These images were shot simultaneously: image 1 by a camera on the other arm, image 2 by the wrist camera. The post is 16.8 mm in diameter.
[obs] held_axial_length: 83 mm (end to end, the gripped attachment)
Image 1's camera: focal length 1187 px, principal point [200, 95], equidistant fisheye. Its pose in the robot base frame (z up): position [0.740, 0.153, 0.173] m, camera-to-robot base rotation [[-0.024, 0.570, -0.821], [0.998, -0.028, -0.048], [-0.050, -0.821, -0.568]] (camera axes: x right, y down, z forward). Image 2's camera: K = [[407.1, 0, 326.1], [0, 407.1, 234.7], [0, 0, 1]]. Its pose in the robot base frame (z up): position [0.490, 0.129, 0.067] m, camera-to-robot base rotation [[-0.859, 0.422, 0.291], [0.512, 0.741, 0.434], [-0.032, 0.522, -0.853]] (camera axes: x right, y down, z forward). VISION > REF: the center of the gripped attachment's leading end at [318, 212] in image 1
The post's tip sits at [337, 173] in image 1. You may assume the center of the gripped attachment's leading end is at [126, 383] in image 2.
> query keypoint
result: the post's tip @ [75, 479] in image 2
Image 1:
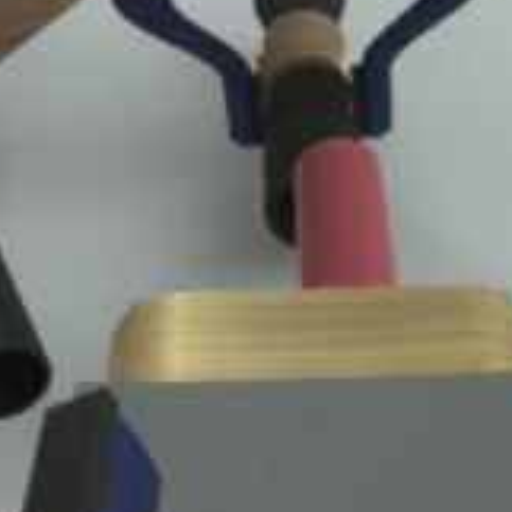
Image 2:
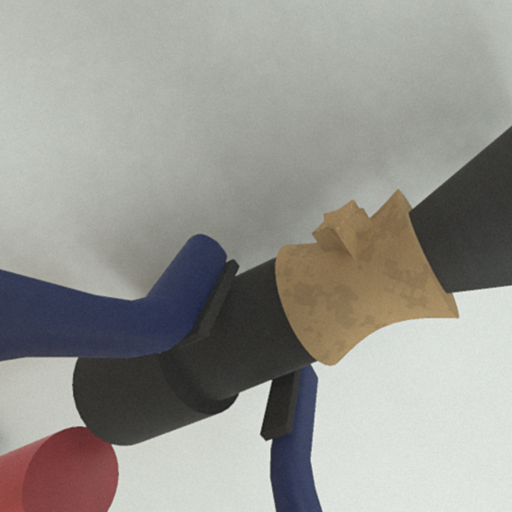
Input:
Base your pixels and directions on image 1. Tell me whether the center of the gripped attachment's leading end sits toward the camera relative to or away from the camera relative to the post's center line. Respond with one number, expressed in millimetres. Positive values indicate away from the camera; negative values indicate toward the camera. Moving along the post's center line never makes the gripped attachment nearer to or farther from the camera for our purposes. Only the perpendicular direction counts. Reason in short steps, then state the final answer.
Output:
Image 1: leading end at [318, 212], post at [337, 173]
Image 2: leading end at [126, 383], post at [75, 479]
Let g be the gap along the axis, d the offset away from image 1's camera, and s the offset to the right in image 1
s ≈ -4.5 mm
In image 1 it looks -7.4 mm out along the axis: 0.63 g - 0.78 d - 0.01 s = -7.4
In image 2 it looks 9.6 mm out along the axis: 0.58 g + 0.6 d + 0.55 s = 9.6
Solving: g = 6.0 mm, d = 14.4 mm
=> 14.4
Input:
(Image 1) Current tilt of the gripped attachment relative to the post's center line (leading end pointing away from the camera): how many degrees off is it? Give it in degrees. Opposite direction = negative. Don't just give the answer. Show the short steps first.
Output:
Leading end at [318, 212]
50 mm back along its center line: [306, 73]
If it were straight, that would be at [307, 74]
The difference has a component of 1.2 px toward the camera
At about 3.53 px/mm, that's 1.2 / 3.53 = 0.3 mm
Its rear end leans asin(0.3 / 50) = 0° that way
=> 0
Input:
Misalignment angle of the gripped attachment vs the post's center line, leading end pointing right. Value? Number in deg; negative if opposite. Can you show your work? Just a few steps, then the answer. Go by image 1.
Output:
Leading end at [318, 212]
50 mm back along its center line: [306, 73]
If it were straight, that would be at [307, 74]
The difference has a component of 1.0 px left
At about 4.24 px/mm, that's 1.0 / 4.24 = 0.2 mm
Its rear end leans asin(0.2 / 50) = 0° that way
=> 0
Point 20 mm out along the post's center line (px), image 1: [331, 112]
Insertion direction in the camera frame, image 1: [-0.03, 0.57, -0.82]
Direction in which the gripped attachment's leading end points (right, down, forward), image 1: [-0.02, 0.58, -0.82]
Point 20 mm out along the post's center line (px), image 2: [164, 447]
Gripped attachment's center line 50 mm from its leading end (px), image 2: [356, 283]
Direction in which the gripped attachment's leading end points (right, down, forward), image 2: [-0.86, 0.42, 0.30]
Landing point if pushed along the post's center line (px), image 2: [104, 393]
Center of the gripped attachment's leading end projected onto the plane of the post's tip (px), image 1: [319, 232]
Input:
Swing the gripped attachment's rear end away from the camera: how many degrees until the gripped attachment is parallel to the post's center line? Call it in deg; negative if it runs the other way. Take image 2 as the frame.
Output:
0
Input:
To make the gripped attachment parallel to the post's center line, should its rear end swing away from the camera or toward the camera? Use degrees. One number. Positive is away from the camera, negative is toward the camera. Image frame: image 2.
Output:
0
